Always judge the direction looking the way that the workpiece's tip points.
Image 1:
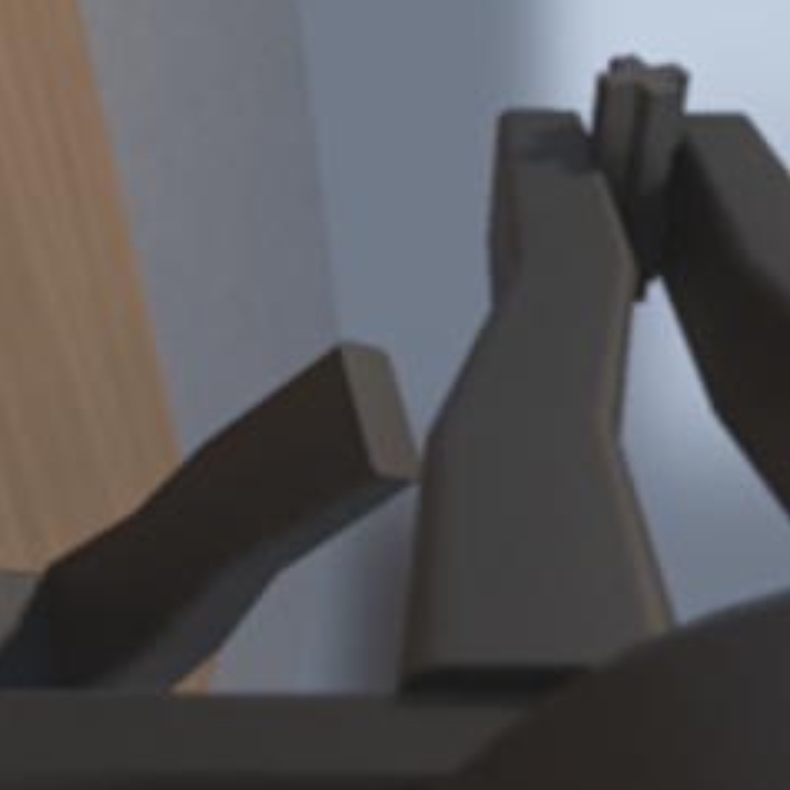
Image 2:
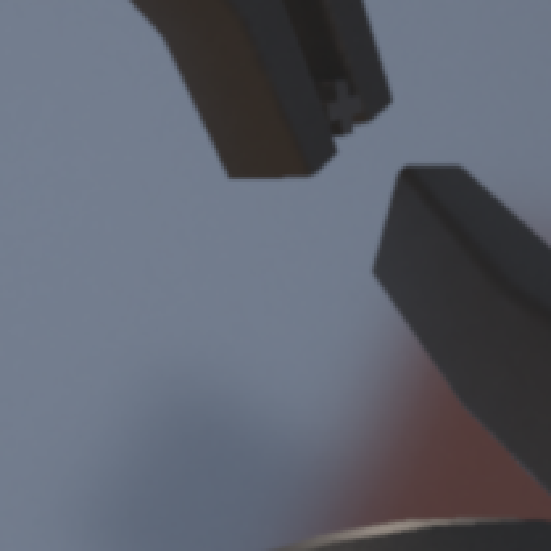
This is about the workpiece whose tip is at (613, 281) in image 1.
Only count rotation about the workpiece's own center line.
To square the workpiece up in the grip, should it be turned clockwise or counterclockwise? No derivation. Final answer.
Clockwise
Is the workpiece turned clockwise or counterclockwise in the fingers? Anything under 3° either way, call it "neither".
Counterclockwise
